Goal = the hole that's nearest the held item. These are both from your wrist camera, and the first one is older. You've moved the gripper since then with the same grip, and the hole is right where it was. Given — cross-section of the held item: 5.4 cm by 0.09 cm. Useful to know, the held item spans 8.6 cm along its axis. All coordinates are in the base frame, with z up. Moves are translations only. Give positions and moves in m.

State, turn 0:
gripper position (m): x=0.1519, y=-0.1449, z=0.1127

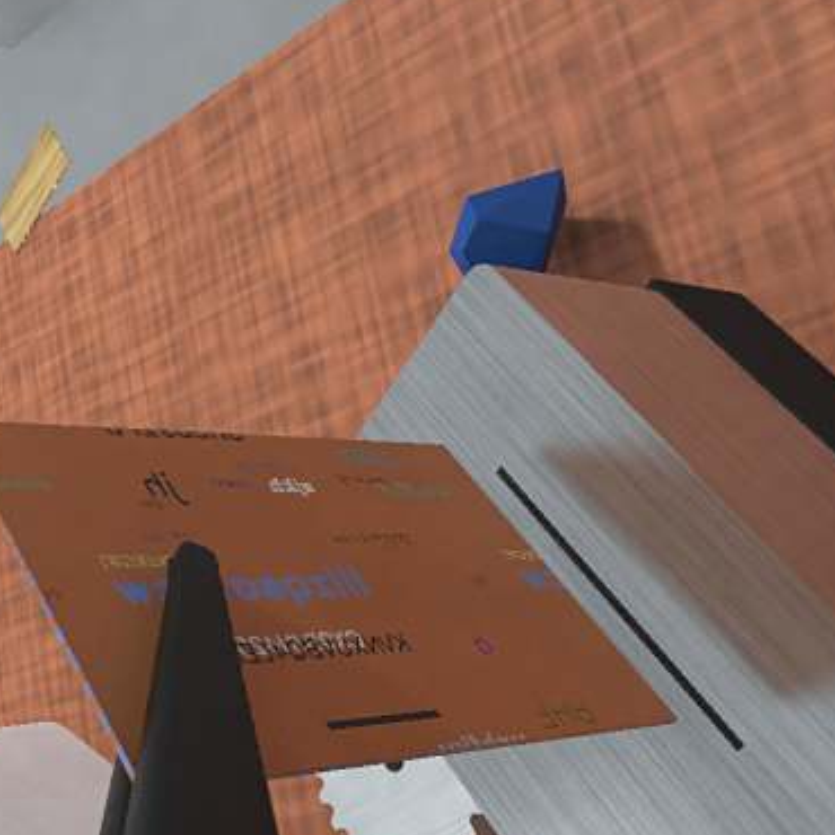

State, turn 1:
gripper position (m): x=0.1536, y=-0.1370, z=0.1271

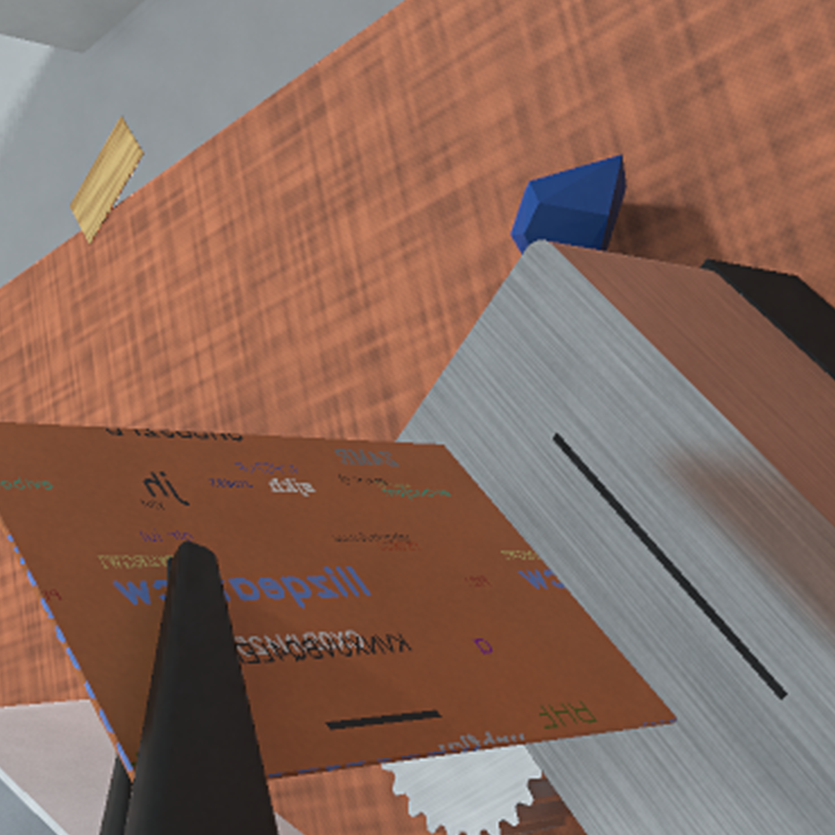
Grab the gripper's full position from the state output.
x=0.1536, y=-0.1370, z=0.1271

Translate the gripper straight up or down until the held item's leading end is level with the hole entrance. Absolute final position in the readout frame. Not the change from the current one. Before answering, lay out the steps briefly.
Now at x=0.1536, y=-0.1370, z=0.1271
Move by x=0.0000, y=0.0000, z=-0.0269
x: 0.1536 + 0.0000 = 0.1536
y: -0.1370 + 0.0000 = -0.1370
z: 0.1271 - 0.0269 = 0.1002
=> x=0.1536, y=-0.1370, z=0.1002
